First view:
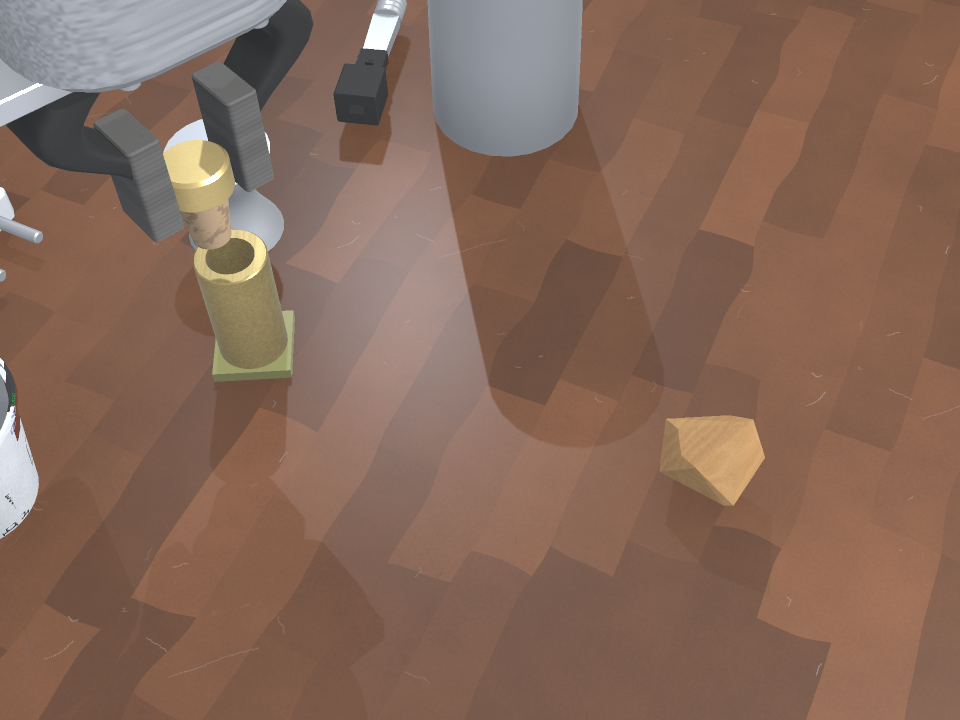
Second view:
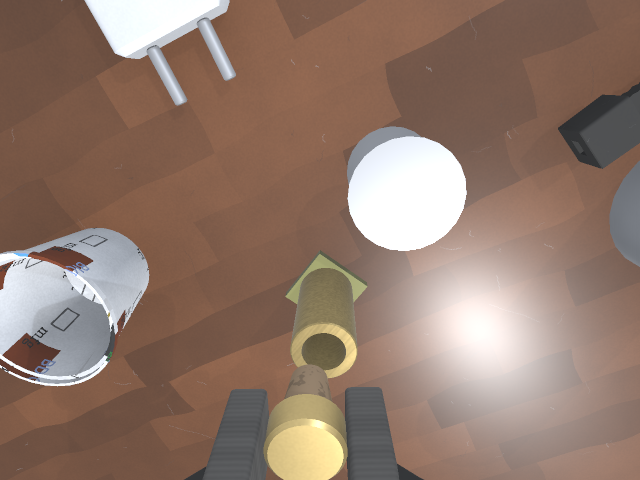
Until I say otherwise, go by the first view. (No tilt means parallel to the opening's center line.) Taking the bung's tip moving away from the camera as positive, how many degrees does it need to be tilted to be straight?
3°
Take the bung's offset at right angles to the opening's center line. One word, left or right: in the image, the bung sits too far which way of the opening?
left
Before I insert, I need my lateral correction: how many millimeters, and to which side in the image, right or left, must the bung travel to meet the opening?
3 mm, right
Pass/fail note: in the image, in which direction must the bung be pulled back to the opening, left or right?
Right
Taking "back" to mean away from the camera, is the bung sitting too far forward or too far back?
too far forward
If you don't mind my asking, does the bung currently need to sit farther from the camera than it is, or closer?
farther
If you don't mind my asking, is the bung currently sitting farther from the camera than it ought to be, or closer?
closer
